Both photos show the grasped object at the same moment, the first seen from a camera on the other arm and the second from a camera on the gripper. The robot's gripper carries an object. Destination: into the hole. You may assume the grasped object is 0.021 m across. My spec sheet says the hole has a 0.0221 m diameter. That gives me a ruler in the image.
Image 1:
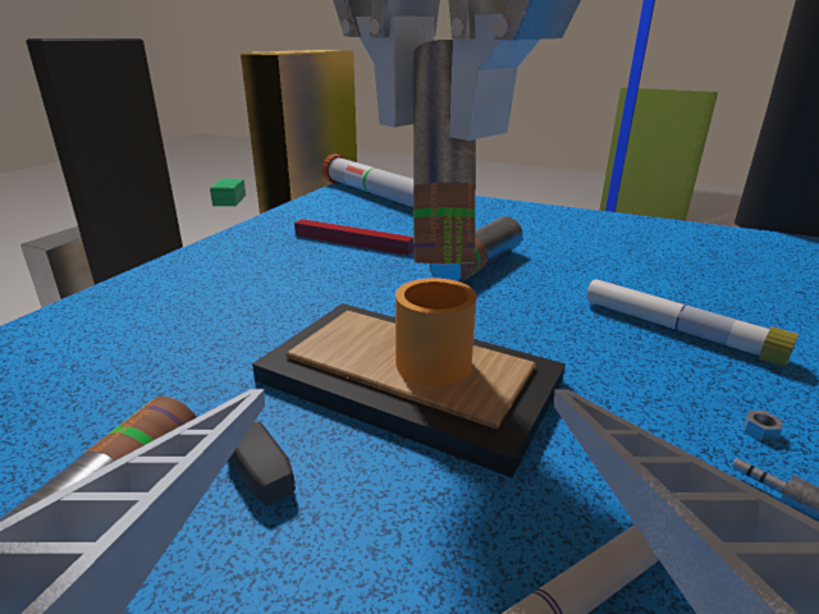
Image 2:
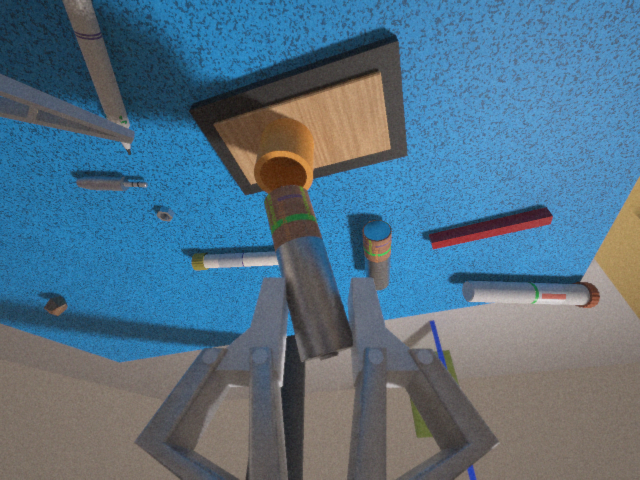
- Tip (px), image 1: (444,263)
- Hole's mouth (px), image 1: (436,294)
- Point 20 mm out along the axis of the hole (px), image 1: (438,239)
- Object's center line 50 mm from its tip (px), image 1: (444,113)
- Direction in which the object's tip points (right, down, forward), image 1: [0.00, 1.00, 0.10]
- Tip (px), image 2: (286,198)
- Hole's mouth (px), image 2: (283,176)
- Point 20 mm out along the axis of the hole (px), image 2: (279,205)
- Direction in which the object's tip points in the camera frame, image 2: [-0.27, -0.88, 0.40]
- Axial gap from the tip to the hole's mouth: 10 mm
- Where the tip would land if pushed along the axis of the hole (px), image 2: (287,185)
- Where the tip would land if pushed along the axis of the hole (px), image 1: (443,288)

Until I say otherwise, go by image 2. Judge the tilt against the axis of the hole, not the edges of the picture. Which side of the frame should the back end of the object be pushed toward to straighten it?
Left

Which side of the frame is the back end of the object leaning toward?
Right

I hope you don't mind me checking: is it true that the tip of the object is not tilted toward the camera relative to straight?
No

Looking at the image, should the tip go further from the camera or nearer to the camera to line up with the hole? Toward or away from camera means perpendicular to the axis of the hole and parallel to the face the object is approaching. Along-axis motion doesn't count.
Nearer

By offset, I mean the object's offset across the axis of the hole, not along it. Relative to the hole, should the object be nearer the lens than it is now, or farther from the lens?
Nearer

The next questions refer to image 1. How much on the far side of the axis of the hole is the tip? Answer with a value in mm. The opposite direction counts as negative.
5
